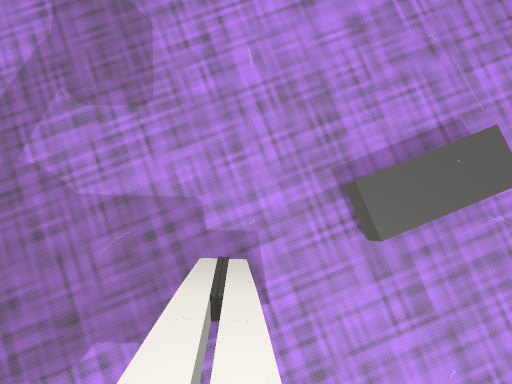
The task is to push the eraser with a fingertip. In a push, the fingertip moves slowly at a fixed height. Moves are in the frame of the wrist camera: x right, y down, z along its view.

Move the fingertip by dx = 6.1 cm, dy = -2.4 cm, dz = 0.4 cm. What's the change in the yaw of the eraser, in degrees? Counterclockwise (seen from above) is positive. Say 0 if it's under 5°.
0
